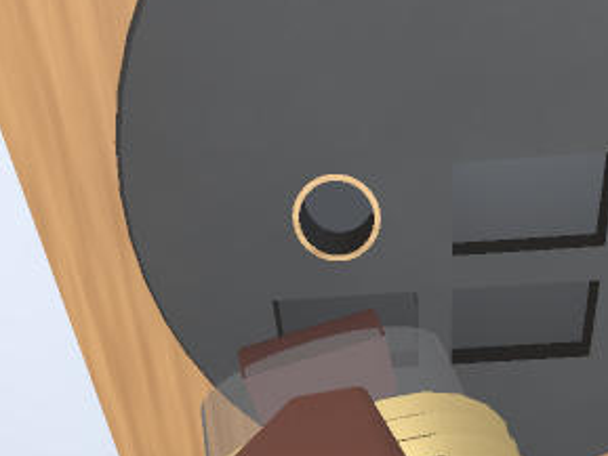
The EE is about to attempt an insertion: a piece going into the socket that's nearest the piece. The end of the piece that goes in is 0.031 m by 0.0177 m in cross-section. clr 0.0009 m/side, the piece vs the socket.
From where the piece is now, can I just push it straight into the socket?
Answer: No. Swing the piece's rear end 15° left and 8° towards the camera, pivoting on its tip. Turn it 8° clockwise, as seen from its rear end. Shift the piece 7 mm right and 3 mm towards the camera. Then push it straight in.
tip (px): (314, 356)
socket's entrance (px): (347, 334)
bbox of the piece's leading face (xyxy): [240, 308, 382, 401]
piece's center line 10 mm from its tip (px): (323, 385)
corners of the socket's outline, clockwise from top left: (272, 300), (416, 291), (419, 366), (284, 374)
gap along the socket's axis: 7 mm
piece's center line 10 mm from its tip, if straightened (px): (311, 380)
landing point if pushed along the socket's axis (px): (316, 341)
